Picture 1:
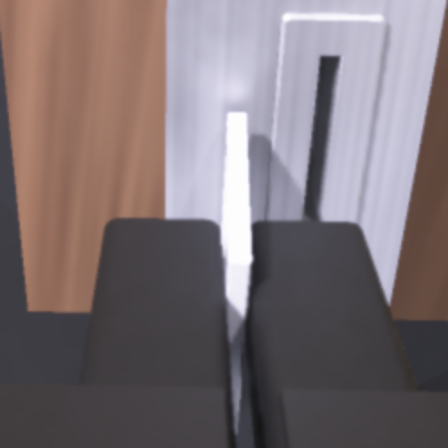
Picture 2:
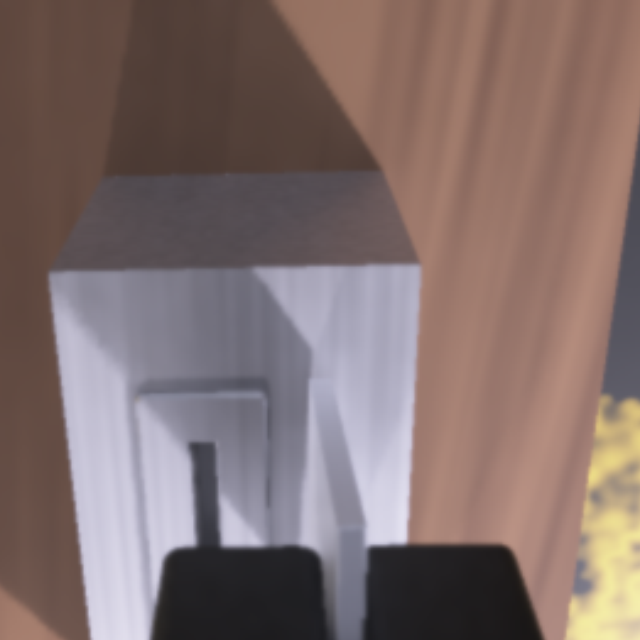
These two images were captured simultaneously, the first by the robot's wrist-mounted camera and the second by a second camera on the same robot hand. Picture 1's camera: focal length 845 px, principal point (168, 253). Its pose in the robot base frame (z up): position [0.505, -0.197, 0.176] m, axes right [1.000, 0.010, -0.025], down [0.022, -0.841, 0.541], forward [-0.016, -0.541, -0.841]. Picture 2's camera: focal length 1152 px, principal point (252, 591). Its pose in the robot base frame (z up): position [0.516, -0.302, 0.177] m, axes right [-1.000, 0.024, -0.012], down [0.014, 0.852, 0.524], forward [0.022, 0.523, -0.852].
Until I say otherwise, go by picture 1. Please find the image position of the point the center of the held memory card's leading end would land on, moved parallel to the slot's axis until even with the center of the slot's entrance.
(231, 191)

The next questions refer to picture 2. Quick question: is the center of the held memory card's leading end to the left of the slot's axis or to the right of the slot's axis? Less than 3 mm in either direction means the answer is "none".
right

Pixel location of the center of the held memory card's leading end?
(319, 496)

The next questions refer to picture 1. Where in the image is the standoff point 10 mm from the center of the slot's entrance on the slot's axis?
(330, 183)

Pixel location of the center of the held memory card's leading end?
(231, 193)

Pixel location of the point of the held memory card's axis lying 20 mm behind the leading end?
(232, 284)

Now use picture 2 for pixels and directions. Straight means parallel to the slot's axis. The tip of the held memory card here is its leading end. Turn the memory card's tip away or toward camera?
toward

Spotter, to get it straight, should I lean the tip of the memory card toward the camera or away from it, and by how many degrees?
Toward the camera, 3°

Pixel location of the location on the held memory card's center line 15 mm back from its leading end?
(331, 566)

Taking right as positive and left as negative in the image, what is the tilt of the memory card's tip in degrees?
-2°

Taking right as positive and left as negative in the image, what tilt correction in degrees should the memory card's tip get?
2°

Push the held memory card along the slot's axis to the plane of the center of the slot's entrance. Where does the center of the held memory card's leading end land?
(318, 492)

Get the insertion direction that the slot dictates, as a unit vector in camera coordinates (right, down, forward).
[0.01, -0.52, 0.85]

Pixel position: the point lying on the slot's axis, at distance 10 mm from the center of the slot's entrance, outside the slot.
(203, 606)

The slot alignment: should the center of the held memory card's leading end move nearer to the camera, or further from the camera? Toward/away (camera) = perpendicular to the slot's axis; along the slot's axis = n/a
further

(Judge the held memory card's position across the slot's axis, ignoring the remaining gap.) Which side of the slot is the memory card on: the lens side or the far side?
the lens side

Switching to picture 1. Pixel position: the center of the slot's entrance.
(320, 147)

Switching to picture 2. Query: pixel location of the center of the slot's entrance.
(208, 553)

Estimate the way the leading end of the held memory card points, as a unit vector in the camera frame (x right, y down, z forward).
[-0.02, -0.48, 0.88]

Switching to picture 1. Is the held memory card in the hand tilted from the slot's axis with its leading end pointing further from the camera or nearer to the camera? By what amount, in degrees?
nearer, 2 deg

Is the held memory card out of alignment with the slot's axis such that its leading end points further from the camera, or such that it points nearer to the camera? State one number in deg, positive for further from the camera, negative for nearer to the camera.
-2

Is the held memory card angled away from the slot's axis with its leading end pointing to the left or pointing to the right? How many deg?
right, 2 deg

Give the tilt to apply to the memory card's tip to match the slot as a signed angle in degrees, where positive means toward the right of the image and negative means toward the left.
-2°
